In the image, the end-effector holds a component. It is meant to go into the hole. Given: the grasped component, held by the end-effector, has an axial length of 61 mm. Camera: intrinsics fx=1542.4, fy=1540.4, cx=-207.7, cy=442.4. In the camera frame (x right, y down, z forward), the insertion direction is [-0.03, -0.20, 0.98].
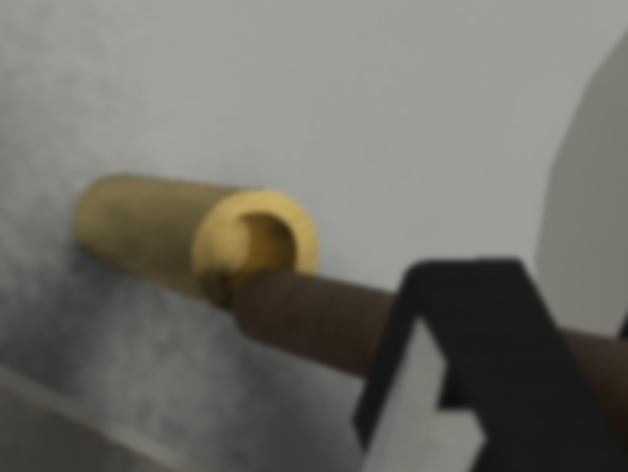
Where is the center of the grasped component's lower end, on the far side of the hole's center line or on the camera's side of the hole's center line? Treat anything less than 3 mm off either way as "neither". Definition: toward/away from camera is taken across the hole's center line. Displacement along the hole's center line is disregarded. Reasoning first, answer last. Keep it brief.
Tip at (269, 305), hole at (255, 254)
Gap along the axis ≈ 2.6 mm
Pushed straight in, it lands at (260, 302)
Its miss has a component of 19.8 px away from the camera
Scale that way ≈ 11.04 px/mm
Offset = 19.8 / 11.04 = 1.8 mm
Answer: neither
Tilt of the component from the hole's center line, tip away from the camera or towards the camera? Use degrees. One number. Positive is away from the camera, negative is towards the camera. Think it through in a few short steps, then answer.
Tip at (269, 305)
50 mm back along its center line: (611, 401)
If it were straight, that would be at (571, 408)
The difference has a component of 35.2 px away from the camera
At about 17.31 px/mm, that's 35.2 / 17.31 = 2.0 mm
Its tail end leans asin(2.0 / 50) = 2° that way, so its tip points towards the camera
Answer: -2
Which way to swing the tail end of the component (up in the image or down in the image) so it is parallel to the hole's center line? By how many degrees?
1° down
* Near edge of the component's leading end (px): (233, 294)
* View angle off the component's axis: 22°
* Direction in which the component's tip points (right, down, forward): [-0.07, -0.19, 0.98]
